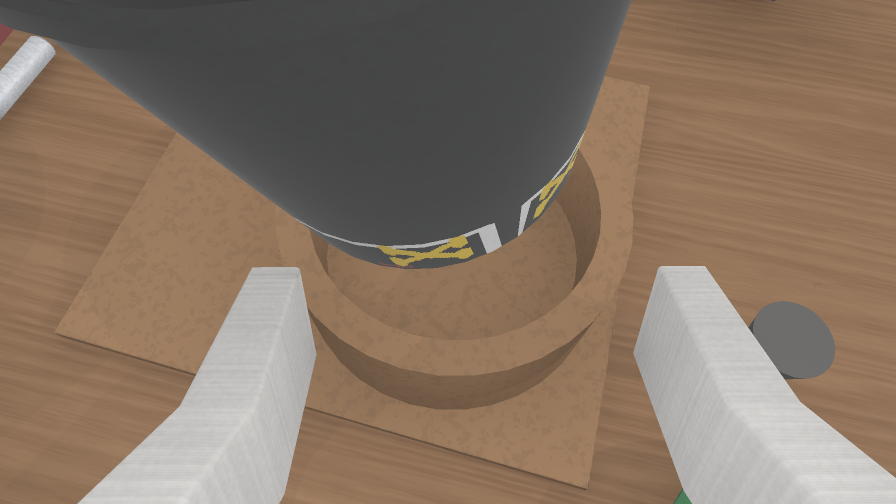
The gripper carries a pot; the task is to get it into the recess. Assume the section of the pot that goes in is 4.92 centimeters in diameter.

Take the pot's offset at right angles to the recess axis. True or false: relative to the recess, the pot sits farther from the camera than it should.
False
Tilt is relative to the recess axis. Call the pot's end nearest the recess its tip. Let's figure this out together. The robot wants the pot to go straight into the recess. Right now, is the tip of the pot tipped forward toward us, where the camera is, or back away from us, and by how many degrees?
Back away from us, 7 degrees.
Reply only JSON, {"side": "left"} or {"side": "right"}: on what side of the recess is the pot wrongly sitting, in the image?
{"side": "left"}
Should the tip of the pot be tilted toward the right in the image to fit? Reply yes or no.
no
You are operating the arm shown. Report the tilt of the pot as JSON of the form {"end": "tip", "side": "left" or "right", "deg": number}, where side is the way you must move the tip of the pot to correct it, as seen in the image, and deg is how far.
{"end": "tip", "side": "left", "deg": 9}
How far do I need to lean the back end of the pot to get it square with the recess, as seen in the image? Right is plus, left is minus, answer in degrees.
9°
